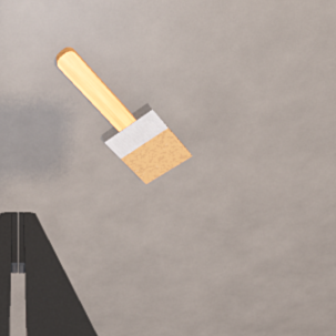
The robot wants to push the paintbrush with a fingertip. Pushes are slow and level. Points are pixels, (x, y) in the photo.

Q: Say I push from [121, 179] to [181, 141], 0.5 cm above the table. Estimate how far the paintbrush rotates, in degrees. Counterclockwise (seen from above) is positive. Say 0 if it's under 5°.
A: 34
